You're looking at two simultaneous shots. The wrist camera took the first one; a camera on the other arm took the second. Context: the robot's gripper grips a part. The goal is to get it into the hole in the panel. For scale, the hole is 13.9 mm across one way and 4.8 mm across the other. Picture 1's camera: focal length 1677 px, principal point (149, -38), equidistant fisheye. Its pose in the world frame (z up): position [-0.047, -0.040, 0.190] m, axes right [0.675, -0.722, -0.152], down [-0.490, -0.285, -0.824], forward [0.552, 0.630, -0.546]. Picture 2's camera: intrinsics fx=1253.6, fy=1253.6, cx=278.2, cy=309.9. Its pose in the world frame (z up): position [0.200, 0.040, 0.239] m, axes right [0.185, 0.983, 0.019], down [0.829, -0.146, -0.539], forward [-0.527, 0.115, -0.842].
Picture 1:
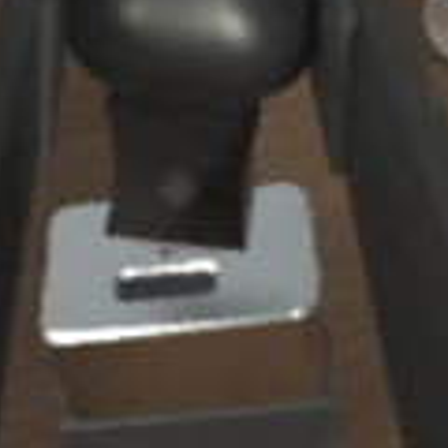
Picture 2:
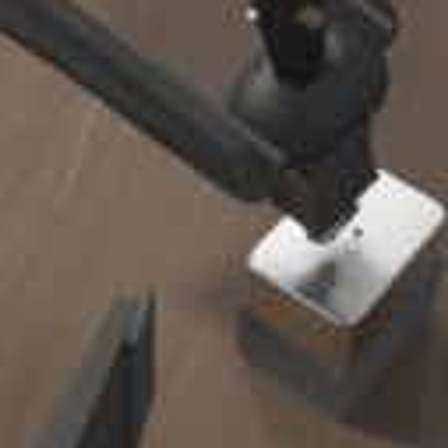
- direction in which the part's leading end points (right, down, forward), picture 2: [0.13, 0.44, 0.89]
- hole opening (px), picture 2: (334, 218)
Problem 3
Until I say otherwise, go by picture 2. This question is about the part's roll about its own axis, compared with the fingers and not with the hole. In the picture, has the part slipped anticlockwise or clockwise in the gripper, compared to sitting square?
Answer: clockwise
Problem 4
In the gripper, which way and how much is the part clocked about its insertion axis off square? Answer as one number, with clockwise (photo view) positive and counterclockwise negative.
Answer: 7°
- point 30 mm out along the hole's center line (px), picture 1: (129, 104)
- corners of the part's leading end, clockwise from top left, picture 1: (136, 229), (224, 239), (222, 255), (133, 245)
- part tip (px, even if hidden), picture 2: (328, 206)
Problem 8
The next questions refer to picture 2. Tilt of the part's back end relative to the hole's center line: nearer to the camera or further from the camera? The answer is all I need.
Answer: nearer
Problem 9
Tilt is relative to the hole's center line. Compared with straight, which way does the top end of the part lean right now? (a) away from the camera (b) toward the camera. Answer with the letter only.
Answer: b
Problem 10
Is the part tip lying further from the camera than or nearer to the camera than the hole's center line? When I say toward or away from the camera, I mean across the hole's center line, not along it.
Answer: nearer
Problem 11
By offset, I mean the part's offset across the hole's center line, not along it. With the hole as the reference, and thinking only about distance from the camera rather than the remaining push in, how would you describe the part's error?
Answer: Closer to the camera than the target
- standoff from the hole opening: 7 mm
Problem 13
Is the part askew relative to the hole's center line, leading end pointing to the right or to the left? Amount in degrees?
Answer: 8° right
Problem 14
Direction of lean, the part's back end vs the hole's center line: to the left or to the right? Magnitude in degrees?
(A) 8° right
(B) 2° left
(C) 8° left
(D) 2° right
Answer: C
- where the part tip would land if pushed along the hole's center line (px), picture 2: (326, 227)
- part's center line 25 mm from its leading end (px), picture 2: (315, 134)
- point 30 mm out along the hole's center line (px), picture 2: (343, 118)
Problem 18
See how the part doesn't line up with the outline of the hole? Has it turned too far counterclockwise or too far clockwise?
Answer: clockwise
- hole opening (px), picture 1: (166, 282)
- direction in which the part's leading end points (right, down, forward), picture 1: [-0.03, 0.80, 0.60]
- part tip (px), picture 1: (179, 242)
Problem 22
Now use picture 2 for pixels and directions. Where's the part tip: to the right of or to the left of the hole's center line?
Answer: left
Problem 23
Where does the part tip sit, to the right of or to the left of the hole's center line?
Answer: left
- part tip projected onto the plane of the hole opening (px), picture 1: (186, 279)
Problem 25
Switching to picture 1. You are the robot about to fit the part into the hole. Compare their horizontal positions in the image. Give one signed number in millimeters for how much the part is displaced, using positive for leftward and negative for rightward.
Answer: -3 mm
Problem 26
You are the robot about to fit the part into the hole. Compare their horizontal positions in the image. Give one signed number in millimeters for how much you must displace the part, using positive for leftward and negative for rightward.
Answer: +3 mm
